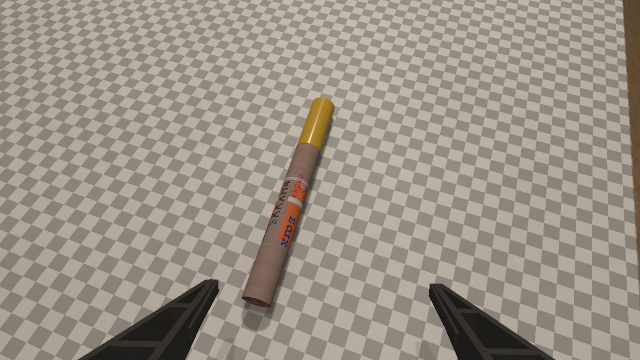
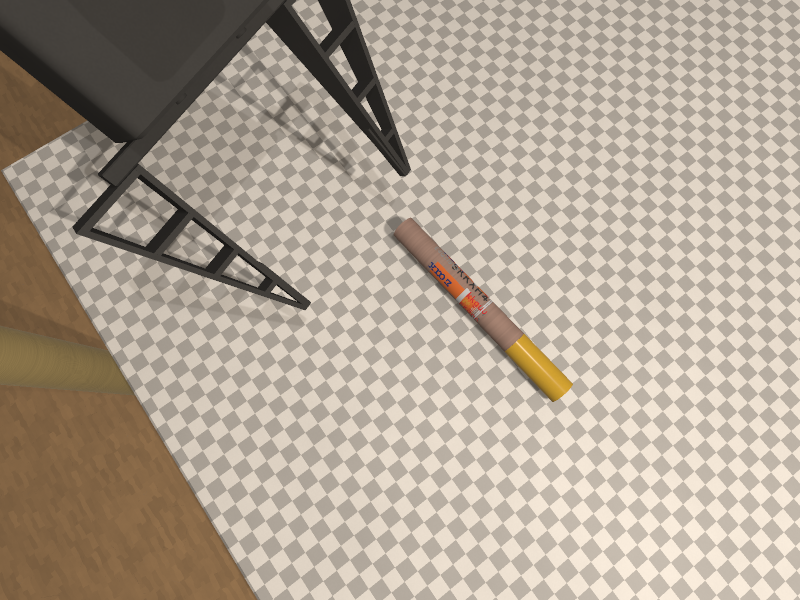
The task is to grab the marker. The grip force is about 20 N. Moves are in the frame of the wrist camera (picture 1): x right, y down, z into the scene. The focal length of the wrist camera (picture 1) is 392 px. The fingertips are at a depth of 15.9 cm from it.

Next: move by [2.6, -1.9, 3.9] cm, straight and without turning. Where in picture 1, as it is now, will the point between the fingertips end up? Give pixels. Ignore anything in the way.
[374, 229]

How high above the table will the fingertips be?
3.3 cm

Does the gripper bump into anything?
No

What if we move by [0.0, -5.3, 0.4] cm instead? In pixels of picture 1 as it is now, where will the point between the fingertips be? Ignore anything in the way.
[323, 157]

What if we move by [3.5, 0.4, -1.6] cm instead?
[421, 310]
